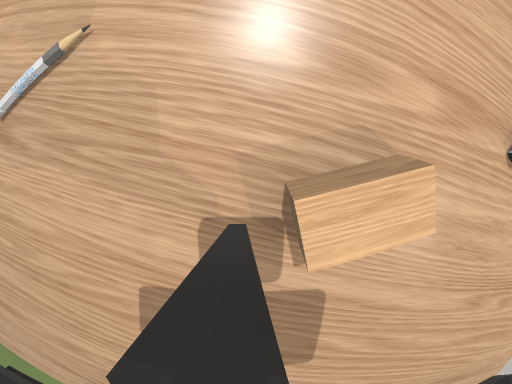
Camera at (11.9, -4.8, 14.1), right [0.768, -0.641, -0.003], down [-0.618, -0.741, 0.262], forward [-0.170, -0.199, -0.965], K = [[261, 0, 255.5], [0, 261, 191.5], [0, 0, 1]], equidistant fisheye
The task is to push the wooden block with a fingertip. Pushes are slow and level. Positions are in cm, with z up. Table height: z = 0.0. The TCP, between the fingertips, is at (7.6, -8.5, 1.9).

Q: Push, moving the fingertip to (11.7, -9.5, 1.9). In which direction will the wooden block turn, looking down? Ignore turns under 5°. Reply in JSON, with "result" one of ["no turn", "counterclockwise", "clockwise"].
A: {"result": "clockwise"}
